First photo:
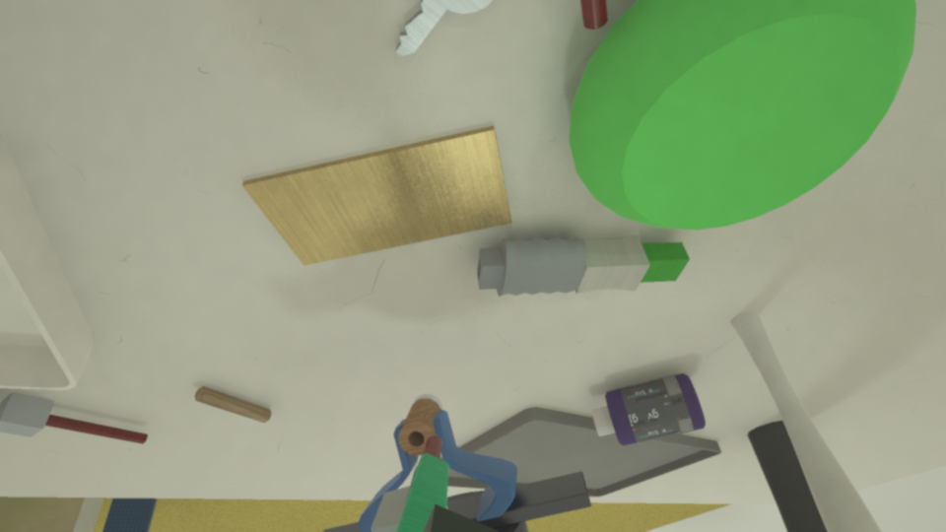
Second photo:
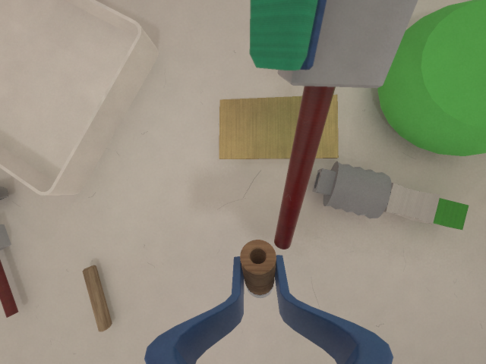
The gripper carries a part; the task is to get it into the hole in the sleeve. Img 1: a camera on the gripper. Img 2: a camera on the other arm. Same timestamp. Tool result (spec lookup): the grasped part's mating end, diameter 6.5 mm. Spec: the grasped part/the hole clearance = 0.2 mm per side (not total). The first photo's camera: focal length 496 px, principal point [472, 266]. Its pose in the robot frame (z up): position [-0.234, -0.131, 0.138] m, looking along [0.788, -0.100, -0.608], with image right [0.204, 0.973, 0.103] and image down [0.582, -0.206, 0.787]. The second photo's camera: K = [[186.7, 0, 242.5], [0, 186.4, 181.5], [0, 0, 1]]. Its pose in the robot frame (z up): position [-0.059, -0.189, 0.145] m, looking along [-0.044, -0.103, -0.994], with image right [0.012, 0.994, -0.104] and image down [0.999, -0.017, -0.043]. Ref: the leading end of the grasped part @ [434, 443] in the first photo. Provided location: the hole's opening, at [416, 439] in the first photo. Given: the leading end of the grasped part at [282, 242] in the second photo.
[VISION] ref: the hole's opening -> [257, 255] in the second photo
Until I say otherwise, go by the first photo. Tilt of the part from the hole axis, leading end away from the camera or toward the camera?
away
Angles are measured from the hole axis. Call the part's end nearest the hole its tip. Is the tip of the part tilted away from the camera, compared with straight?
Yes
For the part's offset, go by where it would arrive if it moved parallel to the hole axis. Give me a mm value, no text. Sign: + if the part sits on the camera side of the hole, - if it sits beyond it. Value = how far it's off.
6.0
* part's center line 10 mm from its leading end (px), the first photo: [432, 452]
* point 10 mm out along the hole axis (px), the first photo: [411, 451]
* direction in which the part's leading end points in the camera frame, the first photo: [0.00, 0.00, 1.00]
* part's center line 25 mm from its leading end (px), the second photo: [294, 192]
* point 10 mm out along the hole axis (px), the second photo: [257, 243]
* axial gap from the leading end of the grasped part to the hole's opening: 8.5 mm
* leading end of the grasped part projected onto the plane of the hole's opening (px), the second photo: [281, 253]
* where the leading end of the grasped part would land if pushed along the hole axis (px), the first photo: [437, 432]
